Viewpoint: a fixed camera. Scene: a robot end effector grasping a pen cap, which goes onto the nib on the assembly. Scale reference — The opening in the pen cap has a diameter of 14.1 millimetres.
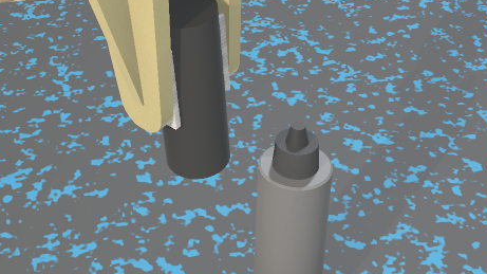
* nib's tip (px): (298, 125)
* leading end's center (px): (198, 157)
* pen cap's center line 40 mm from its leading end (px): (184, 24)
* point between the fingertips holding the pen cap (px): (184, 98)
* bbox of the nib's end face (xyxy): [291, 121, 305, 129]
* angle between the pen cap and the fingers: 0°
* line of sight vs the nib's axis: 53°
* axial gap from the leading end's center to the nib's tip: 3 mm
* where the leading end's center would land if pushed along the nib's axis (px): (198, 167)
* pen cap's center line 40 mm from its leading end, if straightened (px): (198, 19)
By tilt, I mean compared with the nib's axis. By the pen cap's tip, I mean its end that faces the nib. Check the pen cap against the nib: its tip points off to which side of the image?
Right
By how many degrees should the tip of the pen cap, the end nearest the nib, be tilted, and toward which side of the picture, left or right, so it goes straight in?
5° to the left
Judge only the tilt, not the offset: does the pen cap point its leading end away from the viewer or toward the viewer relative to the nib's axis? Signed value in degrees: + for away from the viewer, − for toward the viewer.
+3
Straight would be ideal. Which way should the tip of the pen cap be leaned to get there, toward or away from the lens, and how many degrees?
Toward the lens, 3°
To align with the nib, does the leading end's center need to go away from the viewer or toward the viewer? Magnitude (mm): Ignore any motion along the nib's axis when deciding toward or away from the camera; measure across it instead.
away, 19 mm
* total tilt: 6°
